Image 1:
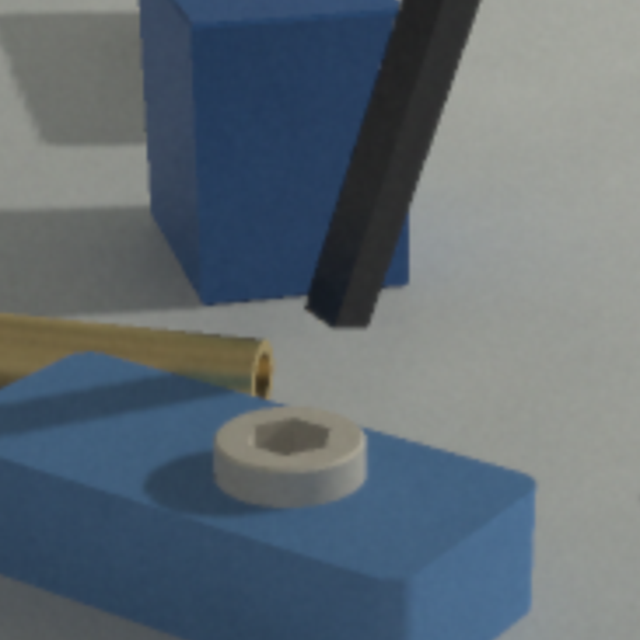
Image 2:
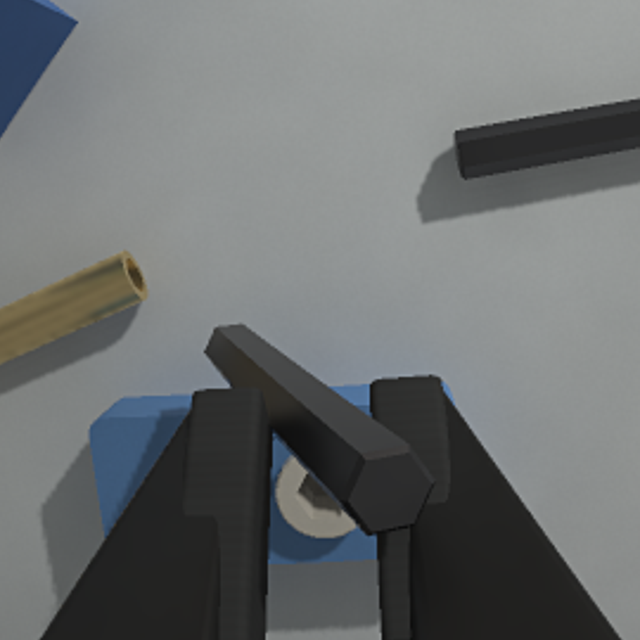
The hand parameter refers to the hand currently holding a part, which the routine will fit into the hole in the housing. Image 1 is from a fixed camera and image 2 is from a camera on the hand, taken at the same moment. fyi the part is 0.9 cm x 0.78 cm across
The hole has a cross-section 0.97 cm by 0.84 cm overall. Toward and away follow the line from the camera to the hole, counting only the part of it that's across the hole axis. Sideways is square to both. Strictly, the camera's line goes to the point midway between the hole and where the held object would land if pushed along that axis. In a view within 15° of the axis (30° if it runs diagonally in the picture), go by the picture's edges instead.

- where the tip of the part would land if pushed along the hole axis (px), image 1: (337, 331)
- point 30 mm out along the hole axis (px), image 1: (283, 162)

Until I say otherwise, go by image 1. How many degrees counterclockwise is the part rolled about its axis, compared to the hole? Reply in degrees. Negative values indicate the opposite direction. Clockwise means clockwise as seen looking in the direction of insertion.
0
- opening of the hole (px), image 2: (323, 495)
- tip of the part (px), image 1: (337, 311)
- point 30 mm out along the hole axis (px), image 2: (310, 571)
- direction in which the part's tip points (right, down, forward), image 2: [-0.34, -0.03, 0.94]
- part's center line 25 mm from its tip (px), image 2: (264, 380)

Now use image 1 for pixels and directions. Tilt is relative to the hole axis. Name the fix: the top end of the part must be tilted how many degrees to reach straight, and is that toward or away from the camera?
13 degrees away from the camera

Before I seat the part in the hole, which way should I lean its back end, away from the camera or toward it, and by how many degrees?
Away from the camera, by 13 degrees.
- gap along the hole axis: 0.003 m

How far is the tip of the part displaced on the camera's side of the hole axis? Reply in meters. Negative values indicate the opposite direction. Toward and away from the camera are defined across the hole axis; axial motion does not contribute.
-0.029

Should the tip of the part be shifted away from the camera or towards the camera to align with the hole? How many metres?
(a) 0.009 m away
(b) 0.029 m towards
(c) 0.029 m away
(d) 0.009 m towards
b
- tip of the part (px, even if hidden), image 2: (230, 348)
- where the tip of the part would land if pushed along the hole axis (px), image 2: (233, 345)
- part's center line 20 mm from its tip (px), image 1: (385, 166)
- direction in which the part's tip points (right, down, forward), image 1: [-0.28, 0.67, 0.69]
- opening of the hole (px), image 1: (289, 436)

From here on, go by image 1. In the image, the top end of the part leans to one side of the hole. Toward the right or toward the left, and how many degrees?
Toward the right, 16°

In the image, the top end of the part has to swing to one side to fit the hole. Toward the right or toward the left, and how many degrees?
Toward the left, 16°
